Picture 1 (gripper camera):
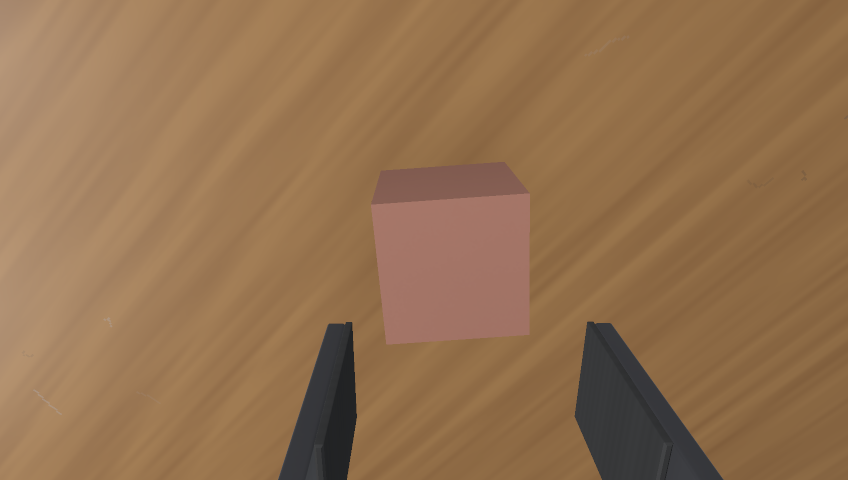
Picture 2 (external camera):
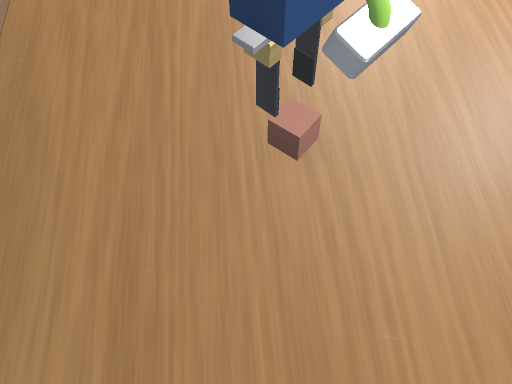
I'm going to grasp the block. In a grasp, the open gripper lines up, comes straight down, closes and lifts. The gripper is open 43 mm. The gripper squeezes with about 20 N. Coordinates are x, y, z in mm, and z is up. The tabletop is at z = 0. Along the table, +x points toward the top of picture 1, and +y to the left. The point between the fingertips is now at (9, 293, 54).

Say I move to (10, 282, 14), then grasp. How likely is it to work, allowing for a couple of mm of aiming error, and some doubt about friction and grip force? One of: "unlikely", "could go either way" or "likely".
unlikely
